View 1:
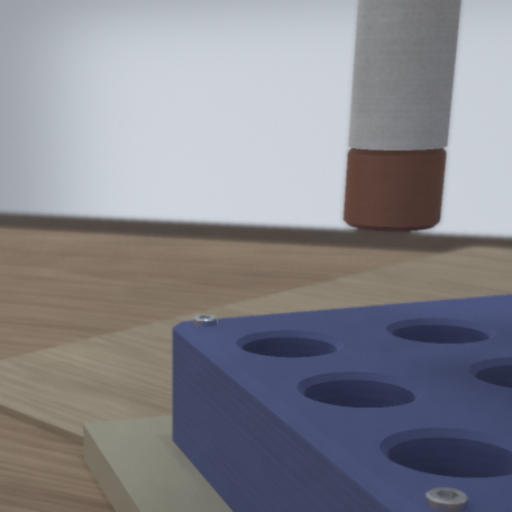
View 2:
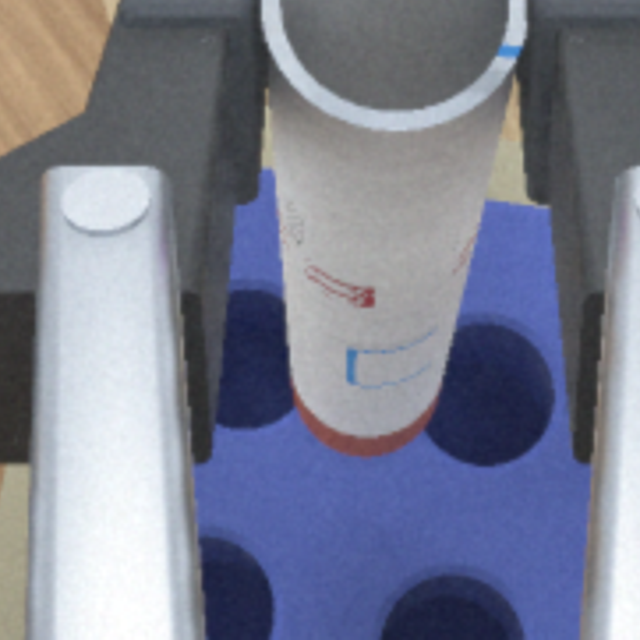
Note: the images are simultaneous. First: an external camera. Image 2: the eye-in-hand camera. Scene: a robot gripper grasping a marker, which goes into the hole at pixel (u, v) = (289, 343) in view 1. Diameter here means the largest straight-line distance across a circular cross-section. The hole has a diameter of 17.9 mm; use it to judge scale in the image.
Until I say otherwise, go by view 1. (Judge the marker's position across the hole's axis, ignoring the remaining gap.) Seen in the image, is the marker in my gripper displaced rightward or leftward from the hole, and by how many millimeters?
Rightward, 17.4 mm
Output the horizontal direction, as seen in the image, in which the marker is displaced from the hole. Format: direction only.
right
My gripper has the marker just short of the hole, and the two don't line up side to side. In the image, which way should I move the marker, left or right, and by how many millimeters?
Left, 17.4 mm
